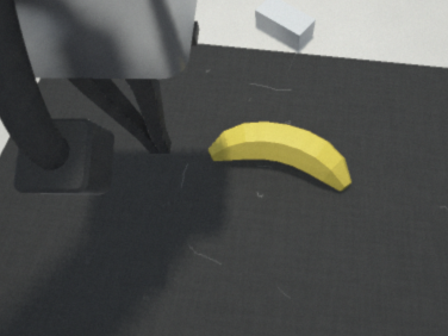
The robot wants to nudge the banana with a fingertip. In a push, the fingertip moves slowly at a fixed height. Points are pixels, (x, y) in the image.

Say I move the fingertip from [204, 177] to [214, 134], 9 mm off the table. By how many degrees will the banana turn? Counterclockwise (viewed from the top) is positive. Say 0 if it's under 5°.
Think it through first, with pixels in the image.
In the image, it goes mostly up.
The center of mass is at [281, 148].
The push's line passes left of the center of mass.
Pushing up, left of the center of mass, turns it clockwise.
Answer: -22
